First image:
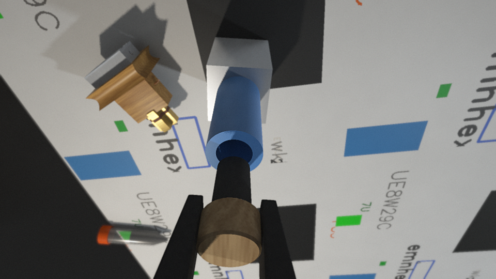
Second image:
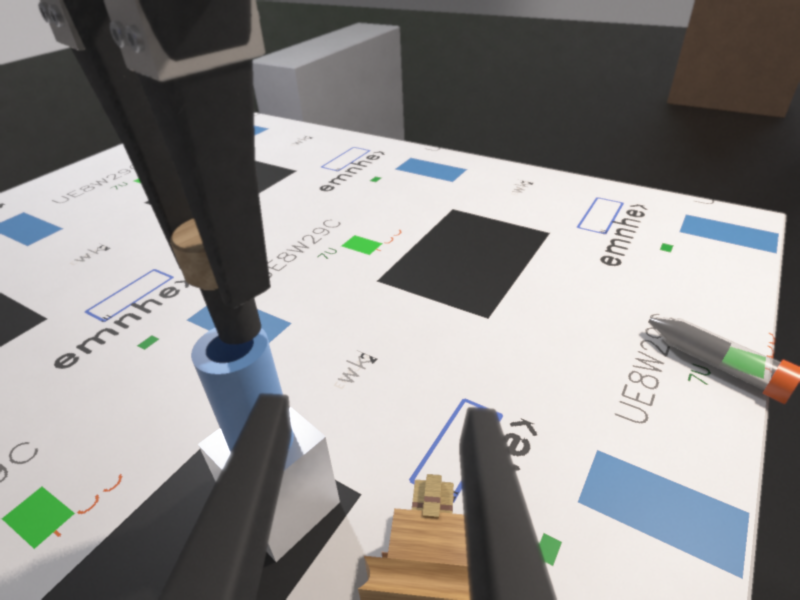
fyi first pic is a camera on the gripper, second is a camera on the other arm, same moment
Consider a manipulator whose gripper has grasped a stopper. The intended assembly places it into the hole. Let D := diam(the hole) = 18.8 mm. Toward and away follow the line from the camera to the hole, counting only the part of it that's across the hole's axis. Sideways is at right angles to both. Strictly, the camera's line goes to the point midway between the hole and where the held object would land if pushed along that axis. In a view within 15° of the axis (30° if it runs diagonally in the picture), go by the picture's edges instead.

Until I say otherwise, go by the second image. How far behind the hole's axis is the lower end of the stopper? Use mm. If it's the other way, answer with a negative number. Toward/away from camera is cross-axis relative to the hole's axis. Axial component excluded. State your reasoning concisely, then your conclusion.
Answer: The second image: tip at (240, 330), hole at (229, 346)
The first image: tip at (233, 168), hole at (234, 154)
Let g be the gap along the axis, d the offset away from the second image's camera, and s the offset to the right in the second image
s ≈ 5.7 mm
In the second image it looks 4.8 mm out along the axis: 0.77 g + 0.64 d - 0.01 s = 4.8
In the first image it looks 0.2 mm across the axis (right is positive): 0.93 d - 0.36 s = 0.2
Solving: g = 4.3 mm, d = 2.4 mm
=> 2.4
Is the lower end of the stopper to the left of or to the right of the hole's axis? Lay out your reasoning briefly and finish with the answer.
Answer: Tip at (240, 330), hole at (229, 346)
Gap along the axis ≈ 4.3 mm
Pushed straight in, it lands at (242, 338)
Its miss has a component of 14.9 px to the right
Scale that way ≈ 2.63 px/mm
Offset = 14.9 / 2.63 = 5.7 mm
=> Right
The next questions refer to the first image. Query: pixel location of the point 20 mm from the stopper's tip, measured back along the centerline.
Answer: (231, 199)
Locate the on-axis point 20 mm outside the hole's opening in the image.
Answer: (232, 182)
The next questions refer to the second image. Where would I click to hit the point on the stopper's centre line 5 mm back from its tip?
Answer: (237, 320)
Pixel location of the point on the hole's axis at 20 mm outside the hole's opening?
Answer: (216, 307)
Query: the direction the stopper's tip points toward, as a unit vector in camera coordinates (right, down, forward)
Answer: [0.05, 0.78, 0.62]
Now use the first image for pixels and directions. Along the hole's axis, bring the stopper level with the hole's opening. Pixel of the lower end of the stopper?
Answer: (233, 162)
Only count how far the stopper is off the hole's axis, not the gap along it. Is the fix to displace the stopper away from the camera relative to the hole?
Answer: No
